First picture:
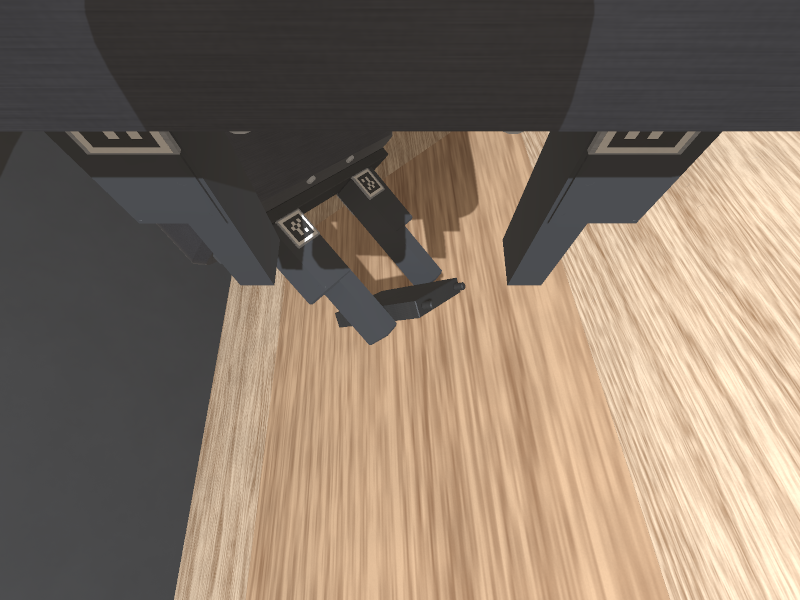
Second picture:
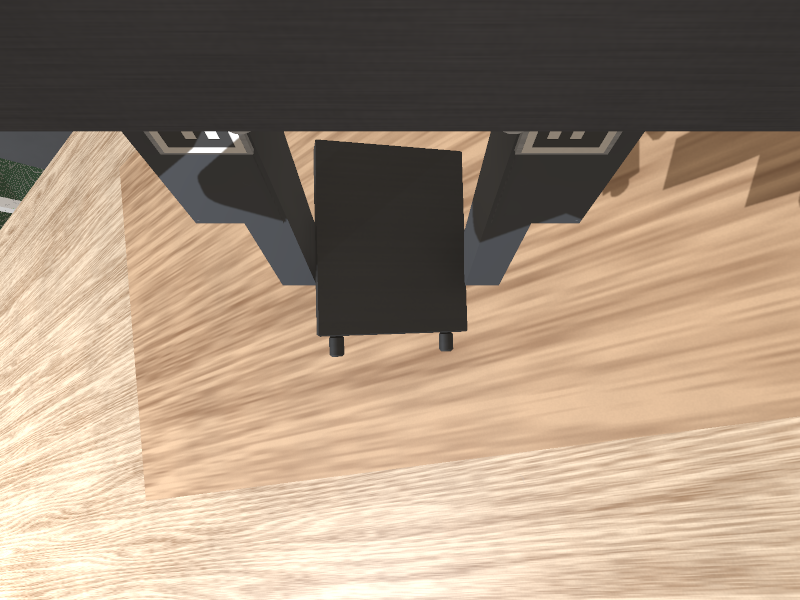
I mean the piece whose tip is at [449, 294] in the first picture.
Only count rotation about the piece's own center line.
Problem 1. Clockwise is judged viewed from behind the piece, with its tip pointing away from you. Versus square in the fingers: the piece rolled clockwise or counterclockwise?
Counterclockwise

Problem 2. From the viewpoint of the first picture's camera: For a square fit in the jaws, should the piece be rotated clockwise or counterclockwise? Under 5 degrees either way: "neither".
Counterclockwise

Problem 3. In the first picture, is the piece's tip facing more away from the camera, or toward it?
Toward

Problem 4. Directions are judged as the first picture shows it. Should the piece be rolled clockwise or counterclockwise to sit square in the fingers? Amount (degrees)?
15 degrees counterclockwise

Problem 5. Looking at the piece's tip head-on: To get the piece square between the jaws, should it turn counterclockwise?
Yes
